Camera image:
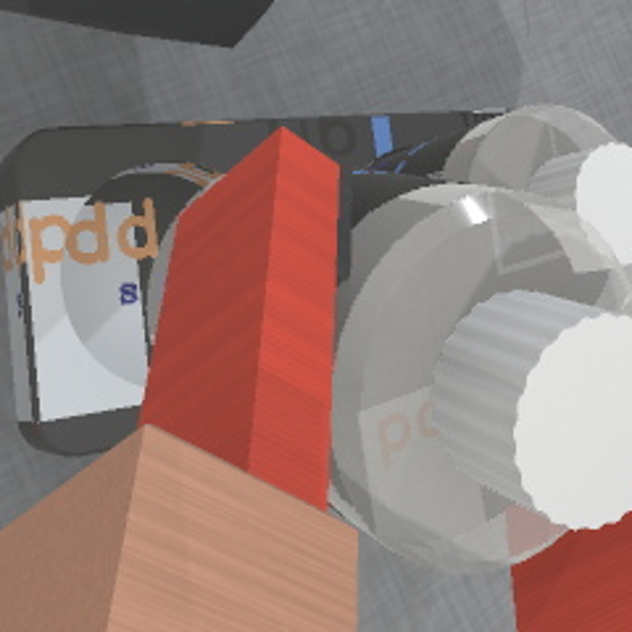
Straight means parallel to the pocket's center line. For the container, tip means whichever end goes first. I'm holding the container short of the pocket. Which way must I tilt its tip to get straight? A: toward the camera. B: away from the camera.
A

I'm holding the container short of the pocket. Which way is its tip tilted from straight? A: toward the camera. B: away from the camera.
B

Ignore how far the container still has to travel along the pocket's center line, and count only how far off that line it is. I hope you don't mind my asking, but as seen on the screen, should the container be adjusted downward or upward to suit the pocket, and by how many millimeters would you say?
Upward, 5.8 mm

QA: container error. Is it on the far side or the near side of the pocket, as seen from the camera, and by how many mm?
Near side, 1.2 mm

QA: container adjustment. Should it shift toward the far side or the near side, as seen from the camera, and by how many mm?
Far side, 1.2 mm

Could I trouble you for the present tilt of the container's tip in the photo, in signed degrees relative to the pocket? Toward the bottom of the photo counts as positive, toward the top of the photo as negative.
-14°

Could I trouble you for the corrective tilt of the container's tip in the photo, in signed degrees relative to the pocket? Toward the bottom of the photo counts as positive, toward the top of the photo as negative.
+14°
